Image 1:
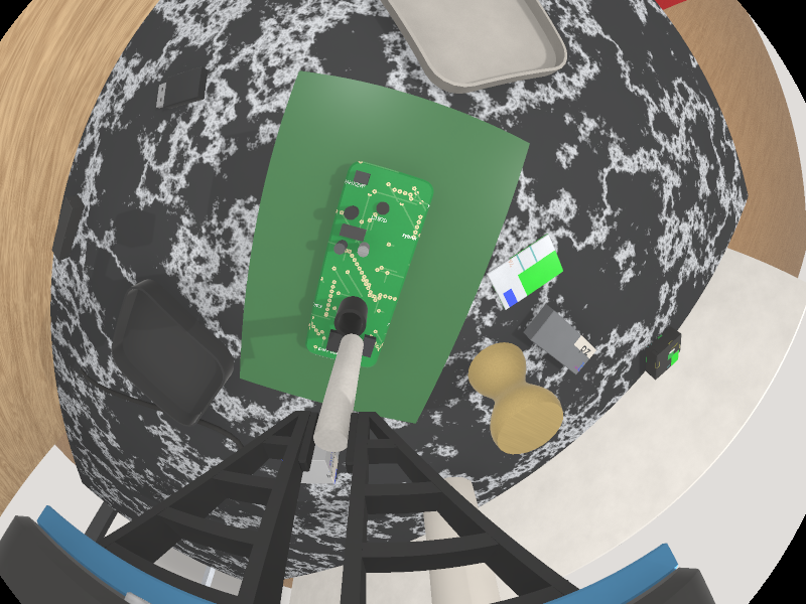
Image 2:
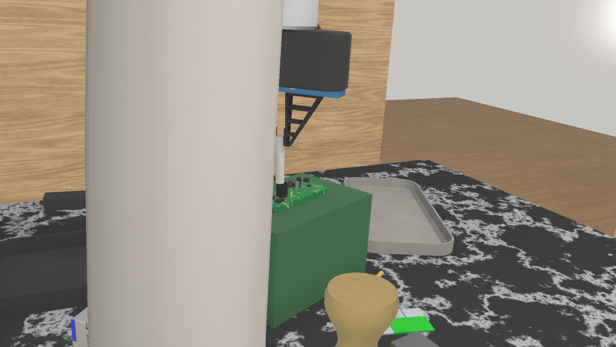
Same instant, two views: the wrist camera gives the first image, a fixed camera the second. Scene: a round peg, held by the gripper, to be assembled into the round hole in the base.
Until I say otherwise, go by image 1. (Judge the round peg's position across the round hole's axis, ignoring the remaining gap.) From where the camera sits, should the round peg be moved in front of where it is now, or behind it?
in front
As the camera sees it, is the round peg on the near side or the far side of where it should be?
the far side
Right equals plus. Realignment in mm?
-2.2 mm
